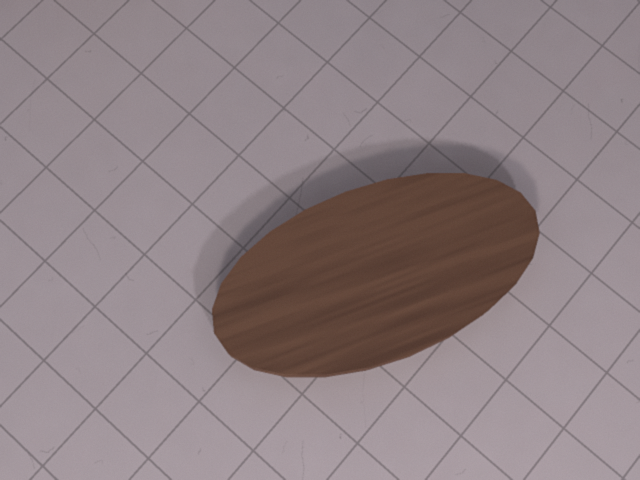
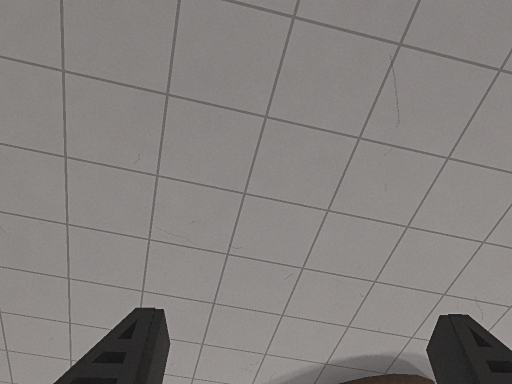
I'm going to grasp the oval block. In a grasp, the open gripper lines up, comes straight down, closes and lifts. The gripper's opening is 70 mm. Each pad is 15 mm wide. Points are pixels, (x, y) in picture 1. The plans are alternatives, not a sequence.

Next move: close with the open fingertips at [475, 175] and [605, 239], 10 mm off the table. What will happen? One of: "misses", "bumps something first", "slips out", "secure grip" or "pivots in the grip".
bumps something first

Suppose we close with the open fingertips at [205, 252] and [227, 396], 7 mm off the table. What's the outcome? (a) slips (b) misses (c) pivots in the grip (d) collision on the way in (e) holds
a
